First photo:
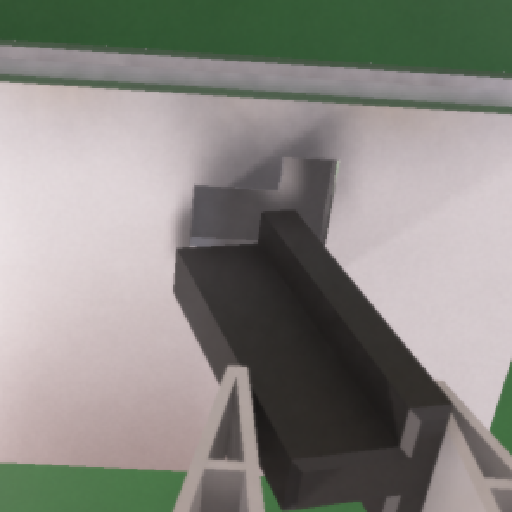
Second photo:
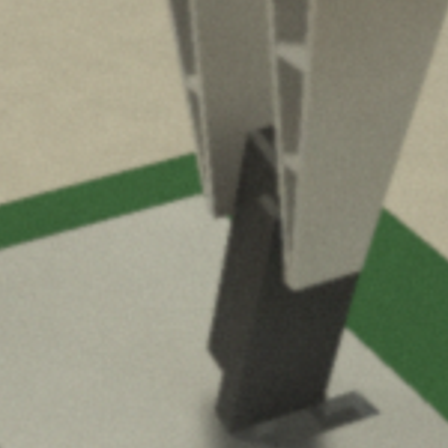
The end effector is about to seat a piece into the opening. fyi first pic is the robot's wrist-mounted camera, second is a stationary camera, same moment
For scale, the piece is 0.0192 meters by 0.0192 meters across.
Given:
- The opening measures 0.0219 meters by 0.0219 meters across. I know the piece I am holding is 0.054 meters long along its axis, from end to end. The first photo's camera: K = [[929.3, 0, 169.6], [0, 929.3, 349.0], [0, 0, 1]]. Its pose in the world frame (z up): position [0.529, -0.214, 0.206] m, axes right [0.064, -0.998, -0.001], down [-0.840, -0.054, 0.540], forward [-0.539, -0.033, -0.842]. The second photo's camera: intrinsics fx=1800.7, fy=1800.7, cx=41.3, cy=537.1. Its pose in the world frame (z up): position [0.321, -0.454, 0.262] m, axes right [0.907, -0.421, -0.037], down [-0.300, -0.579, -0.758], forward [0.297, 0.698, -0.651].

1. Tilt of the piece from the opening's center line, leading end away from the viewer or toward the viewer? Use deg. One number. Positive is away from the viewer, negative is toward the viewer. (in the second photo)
13
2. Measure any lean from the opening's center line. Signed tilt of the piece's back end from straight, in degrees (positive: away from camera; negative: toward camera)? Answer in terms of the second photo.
-13°
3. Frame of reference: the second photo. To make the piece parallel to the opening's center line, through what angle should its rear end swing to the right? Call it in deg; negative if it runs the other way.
-7
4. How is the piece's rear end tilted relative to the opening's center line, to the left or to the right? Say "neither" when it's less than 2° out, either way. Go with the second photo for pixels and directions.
right
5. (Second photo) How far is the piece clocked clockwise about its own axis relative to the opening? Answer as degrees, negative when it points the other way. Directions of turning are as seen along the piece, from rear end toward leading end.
0
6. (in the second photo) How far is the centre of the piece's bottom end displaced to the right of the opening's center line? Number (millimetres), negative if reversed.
-8.0
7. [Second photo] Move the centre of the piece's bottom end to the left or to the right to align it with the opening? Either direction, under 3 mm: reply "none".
right
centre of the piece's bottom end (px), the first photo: [229, 263]
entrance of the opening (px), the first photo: [259, 221]
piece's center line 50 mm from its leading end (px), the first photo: [353, 461]
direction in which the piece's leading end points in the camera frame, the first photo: [-0.25, -0.55, 0.80]
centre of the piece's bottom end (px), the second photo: [250, 384]
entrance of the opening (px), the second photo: [294, 397]
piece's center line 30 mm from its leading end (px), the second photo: [276, 266]
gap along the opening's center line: 2.5 mm
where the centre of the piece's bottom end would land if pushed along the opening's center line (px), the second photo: [249, 395]
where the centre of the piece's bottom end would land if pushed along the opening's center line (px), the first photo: [228, 256]
